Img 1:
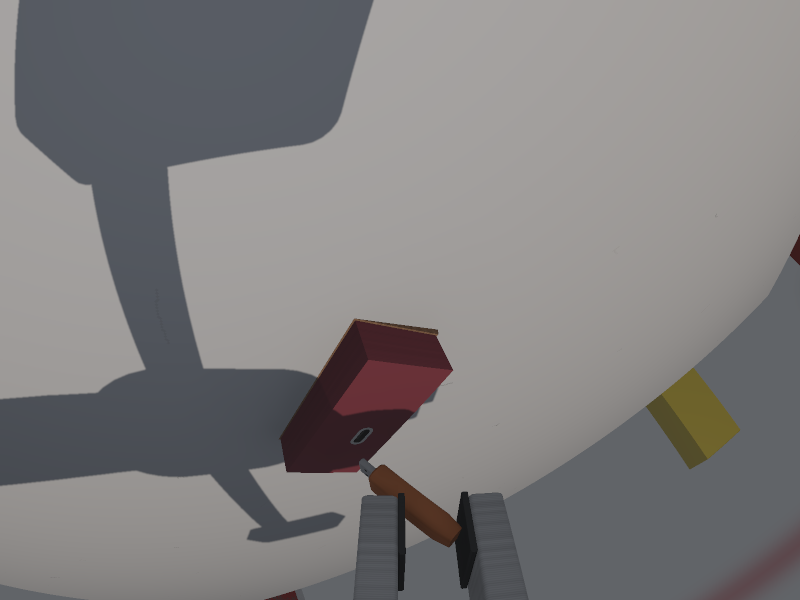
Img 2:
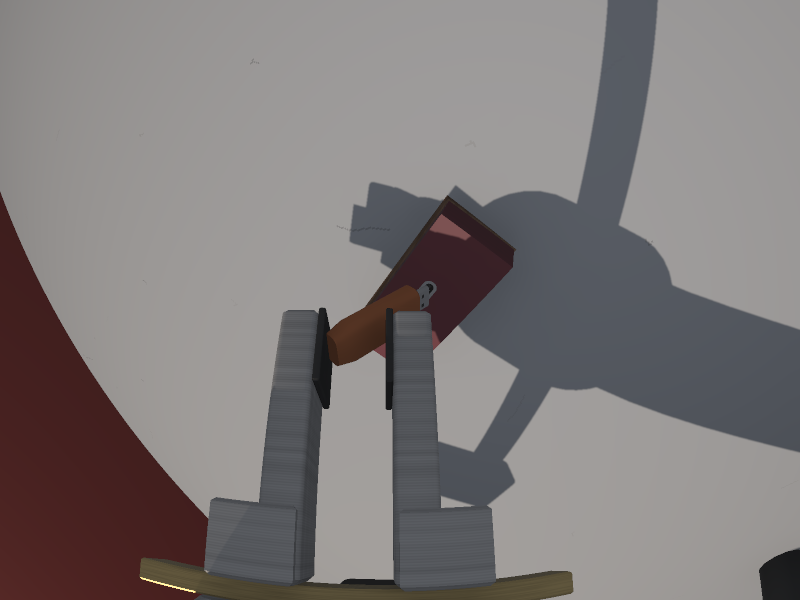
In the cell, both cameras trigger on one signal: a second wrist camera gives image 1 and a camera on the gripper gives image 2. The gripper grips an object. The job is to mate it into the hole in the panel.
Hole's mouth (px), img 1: [361, 436]
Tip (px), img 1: [361, 464]
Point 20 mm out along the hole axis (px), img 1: [377, 488]
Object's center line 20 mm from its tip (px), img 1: [406, 500]
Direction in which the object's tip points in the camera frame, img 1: [-0.74, -0.42, 0.53]
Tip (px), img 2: [426, 295]
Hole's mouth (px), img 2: [425, 292]
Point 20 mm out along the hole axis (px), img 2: [411, 323]
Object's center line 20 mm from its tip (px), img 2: [383, 321]
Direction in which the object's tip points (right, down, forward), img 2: [0.73, -0.40, 0.55]
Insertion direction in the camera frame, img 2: [0.29, -0.49, 0.82]
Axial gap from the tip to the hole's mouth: 9 mm
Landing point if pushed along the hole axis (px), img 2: [432, 283]
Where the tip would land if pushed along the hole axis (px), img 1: [355, 443]
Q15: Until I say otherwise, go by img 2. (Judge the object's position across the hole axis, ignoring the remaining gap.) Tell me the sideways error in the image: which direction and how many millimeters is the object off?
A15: Right, 1 mm
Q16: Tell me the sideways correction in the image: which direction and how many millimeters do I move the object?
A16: Left, 1 mm
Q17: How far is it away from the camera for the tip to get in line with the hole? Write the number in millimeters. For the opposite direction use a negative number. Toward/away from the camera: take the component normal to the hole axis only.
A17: 5
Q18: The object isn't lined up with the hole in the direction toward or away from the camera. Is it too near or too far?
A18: Too near
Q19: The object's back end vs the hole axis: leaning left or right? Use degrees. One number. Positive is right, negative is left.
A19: -27.6
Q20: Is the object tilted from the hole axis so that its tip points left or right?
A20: Right
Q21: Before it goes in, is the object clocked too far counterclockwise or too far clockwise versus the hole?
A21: counterclockwise
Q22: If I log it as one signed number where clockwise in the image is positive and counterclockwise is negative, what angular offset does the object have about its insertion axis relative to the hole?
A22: -31.0°
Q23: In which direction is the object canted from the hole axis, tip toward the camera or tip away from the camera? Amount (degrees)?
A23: 13.7 deg toward
